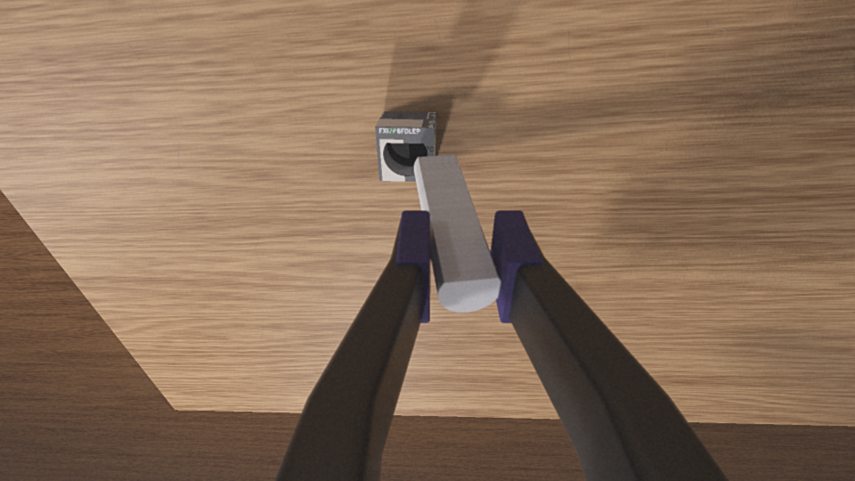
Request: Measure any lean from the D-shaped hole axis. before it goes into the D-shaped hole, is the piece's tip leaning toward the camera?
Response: yes
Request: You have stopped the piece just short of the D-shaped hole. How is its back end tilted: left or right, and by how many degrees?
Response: Right, 12.5°
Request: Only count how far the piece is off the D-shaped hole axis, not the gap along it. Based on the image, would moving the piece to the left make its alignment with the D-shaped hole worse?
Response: No
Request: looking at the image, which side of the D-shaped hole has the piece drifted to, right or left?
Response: right
